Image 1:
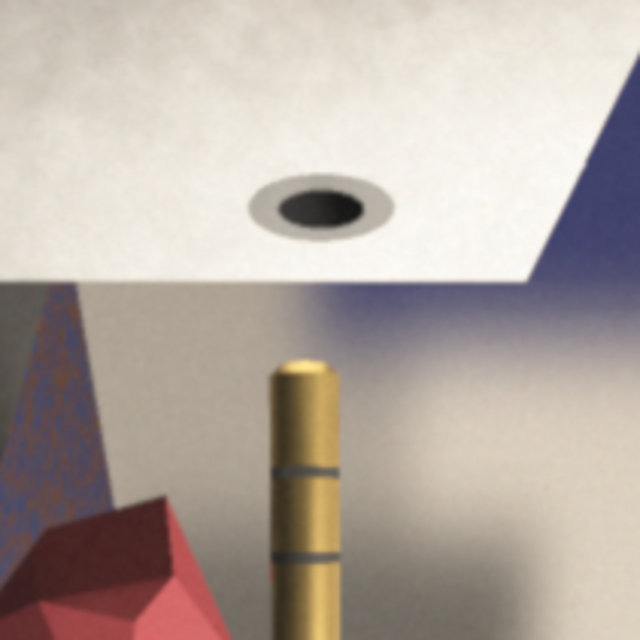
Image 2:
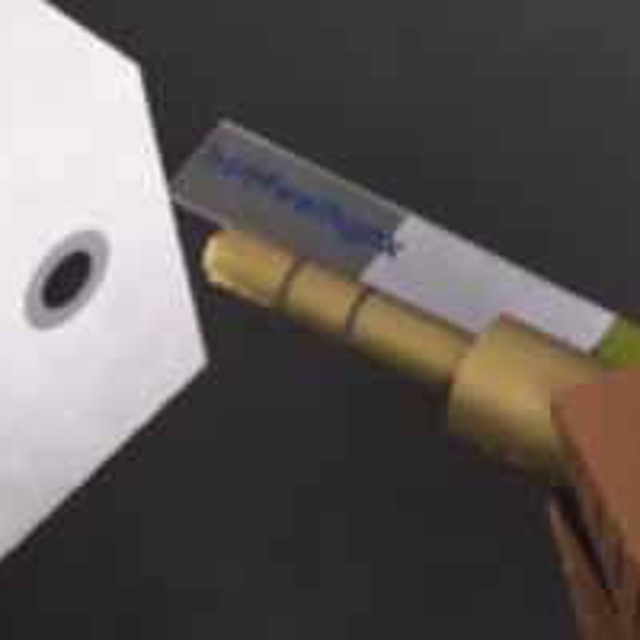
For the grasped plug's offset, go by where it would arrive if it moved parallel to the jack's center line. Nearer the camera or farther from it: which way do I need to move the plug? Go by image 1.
Nearer the camera.
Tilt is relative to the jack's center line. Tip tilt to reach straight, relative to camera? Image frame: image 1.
10° away from the camera.
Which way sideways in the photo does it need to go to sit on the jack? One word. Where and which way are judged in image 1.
right
